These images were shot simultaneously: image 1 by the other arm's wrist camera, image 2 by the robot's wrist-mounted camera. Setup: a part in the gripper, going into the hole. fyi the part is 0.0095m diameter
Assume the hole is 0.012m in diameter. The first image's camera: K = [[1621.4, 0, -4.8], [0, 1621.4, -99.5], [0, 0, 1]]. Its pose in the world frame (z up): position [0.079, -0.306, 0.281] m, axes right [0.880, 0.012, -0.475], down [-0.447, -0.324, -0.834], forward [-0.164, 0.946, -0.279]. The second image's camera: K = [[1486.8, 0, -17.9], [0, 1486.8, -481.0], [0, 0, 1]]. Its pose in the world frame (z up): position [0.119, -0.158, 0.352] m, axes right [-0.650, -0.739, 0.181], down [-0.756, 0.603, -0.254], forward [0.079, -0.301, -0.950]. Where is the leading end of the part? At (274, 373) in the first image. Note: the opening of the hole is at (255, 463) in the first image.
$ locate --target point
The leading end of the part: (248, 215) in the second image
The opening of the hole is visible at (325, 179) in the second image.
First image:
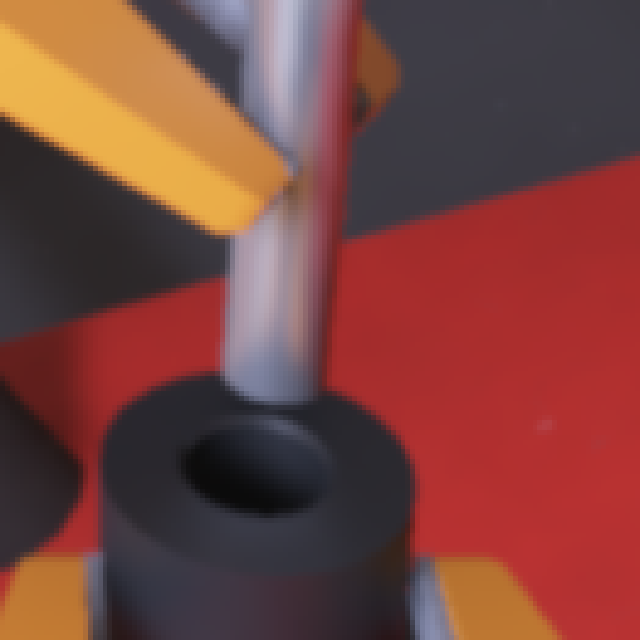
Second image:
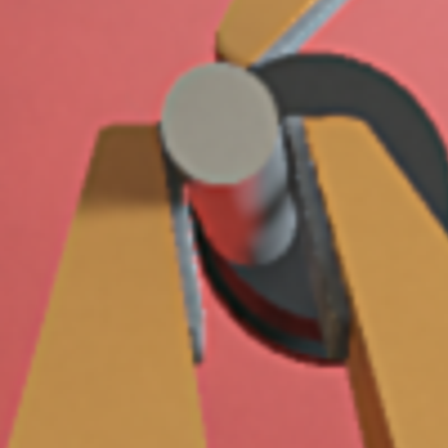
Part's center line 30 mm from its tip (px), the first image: (299, 60)
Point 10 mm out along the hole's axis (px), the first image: (261, 363)
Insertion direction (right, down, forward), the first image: [0.01, 0.95, 0.32]
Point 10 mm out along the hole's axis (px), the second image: (329, 157)
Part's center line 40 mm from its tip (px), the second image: (219, 123)
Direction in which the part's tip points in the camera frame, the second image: [0.20, 0.56, 0.80]
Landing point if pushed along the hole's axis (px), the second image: (248, 220)
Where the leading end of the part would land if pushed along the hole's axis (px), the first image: (273, 399)
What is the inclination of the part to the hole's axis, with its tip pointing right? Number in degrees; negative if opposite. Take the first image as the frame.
-1
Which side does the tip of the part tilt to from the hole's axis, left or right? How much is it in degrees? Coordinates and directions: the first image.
Left, 1 degree
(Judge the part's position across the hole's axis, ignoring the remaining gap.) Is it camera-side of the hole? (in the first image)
No.
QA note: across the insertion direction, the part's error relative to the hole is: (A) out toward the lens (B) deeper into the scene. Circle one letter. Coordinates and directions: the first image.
B
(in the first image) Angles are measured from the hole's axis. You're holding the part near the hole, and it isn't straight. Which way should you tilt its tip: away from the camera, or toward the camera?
away
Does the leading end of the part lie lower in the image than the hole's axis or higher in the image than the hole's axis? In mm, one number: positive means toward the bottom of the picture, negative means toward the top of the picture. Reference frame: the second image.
4
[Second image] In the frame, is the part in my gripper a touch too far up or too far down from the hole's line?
down
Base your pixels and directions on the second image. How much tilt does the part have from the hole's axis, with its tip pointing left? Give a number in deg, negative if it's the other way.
-3
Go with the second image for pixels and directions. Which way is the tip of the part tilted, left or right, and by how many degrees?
Right, 3 degrees
